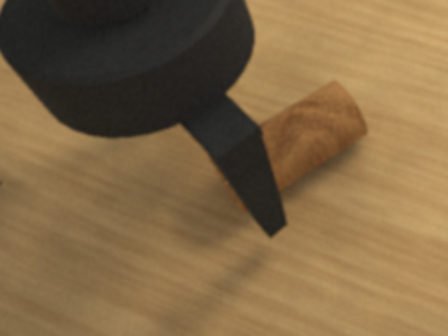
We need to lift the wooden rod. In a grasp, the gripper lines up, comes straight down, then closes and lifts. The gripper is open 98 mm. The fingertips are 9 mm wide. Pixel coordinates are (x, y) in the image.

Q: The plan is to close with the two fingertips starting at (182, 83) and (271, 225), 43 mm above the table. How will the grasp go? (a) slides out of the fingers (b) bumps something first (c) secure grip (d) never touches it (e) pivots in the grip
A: d
